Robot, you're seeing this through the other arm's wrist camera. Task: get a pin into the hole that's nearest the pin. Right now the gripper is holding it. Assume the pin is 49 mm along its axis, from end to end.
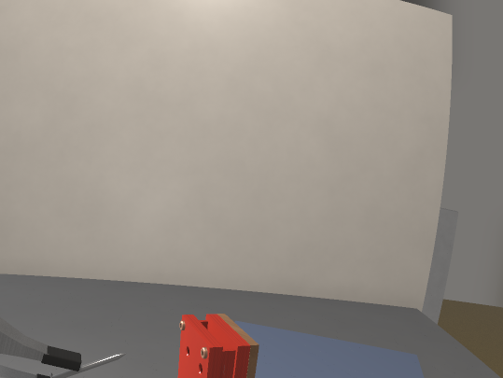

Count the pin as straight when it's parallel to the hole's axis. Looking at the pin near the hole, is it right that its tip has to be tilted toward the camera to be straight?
No
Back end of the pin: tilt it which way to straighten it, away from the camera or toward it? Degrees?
Toward the camera, 6°
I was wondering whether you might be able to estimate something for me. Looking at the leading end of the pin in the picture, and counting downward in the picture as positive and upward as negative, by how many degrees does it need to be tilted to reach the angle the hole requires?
+16°
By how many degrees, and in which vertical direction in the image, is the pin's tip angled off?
16° up
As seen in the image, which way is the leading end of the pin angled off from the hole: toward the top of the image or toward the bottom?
top
